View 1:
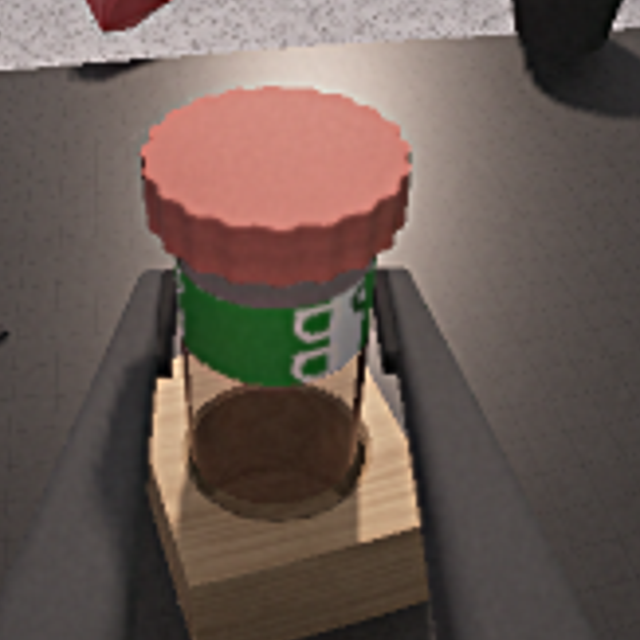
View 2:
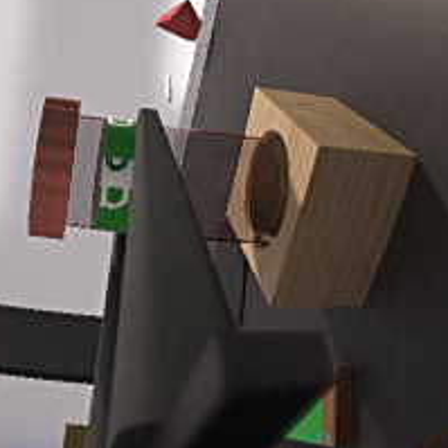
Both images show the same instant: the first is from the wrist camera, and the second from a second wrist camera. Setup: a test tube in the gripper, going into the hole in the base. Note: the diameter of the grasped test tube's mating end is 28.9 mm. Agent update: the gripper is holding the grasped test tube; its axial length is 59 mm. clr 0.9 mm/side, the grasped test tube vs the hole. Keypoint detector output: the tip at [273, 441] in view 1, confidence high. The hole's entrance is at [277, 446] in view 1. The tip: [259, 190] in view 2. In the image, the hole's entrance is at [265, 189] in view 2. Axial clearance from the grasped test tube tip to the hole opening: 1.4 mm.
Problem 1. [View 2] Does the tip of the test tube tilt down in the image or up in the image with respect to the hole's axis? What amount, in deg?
0°
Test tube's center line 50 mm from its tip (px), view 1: [275, 206]
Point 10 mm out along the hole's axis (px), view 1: [277, 408]
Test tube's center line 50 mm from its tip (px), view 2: [74, 170]
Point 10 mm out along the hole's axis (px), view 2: [230, 186]
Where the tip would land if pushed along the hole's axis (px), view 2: [264, 191]
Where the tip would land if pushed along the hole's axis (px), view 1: [273, 446]
